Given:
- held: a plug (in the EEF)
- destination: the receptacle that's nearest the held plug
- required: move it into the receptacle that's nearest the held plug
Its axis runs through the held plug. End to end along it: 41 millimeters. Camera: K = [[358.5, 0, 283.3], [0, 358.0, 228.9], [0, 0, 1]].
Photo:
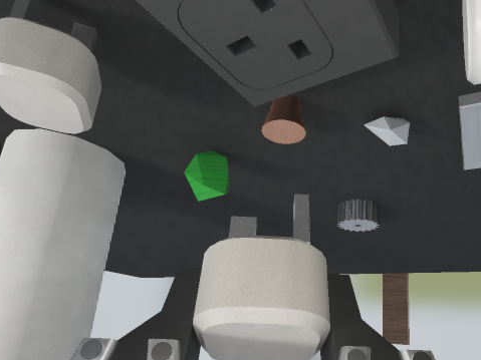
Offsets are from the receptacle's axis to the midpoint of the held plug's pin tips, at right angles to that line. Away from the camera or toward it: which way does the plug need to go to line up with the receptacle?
toward

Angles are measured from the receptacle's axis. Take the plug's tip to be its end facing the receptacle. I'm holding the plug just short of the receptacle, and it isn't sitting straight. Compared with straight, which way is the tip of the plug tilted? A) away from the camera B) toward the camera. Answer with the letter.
A

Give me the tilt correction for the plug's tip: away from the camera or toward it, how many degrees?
Toward the camera, 20°

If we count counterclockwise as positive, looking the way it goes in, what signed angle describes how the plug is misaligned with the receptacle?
-36°

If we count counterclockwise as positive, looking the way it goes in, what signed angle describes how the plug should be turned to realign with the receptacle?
36°

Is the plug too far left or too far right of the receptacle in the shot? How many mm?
Right, 9.3 mm

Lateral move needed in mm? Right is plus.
-9.3 mm
